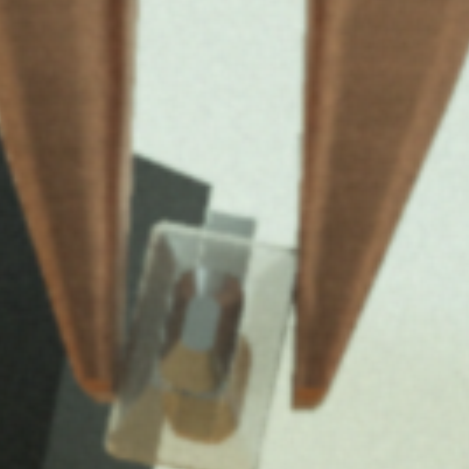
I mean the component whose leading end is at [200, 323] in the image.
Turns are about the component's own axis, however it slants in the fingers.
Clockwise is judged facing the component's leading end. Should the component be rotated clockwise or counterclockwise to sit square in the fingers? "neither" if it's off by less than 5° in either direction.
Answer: Counterclockwise
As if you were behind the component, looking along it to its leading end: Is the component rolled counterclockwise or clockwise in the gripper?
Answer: Counterclockwise
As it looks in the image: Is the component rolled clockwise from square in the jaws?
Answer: Yes
